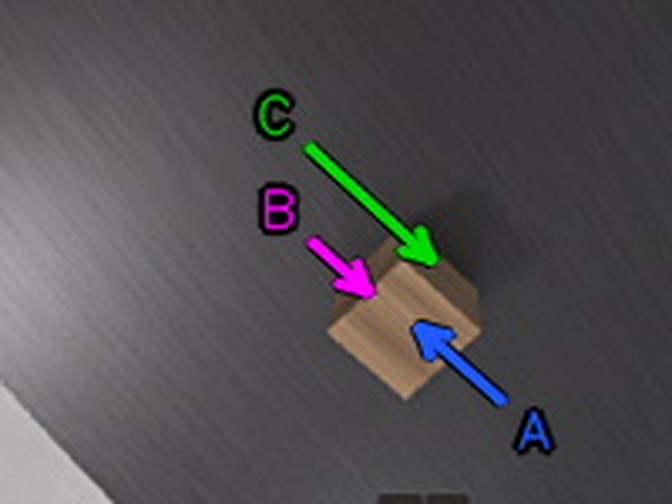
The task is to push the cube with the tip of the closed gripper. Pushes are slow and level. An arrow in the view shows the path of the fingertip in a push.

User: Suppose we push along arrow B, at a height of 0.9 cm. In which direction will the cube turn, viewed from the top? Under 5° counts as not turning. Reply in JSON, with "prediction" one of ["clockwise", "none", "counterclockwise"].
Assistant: {"prediction": "counterclockwise"}
